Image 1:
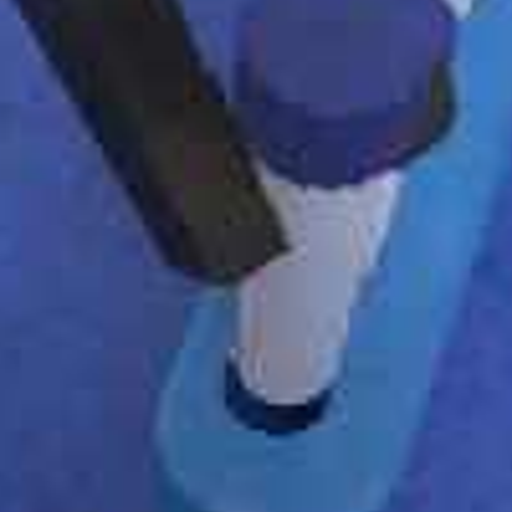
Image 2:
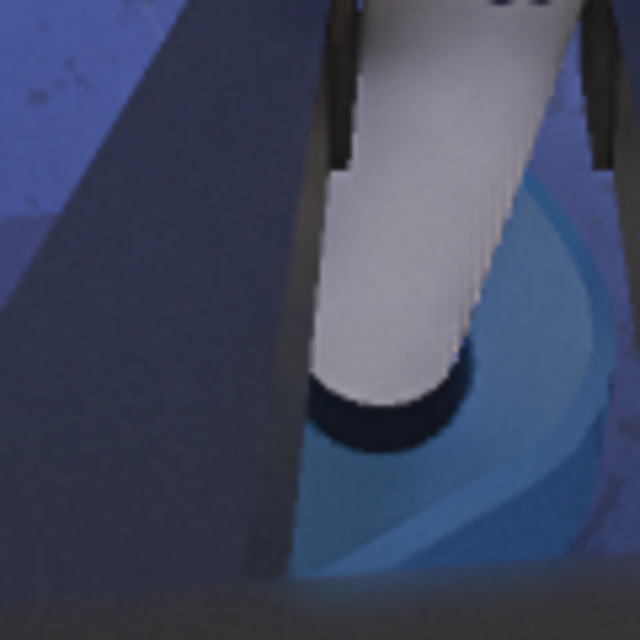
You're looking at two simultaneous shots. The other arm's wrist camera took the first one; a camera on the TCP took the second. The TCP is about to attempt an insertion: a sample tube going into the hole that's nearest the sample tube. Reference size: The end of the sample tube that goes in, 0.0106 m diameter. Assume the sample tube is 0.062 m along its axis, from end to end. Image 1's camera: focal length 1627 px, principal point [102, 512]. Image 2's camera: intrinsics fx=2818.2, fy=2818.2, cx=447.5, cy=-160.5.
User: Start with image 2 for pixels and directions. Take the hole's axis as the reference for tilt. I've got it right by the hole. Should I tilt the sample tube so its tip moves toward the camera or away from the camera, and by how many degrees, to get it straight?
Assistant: Tip away from the camera, 4°
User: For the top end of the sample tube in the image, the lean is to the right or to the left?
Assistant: right
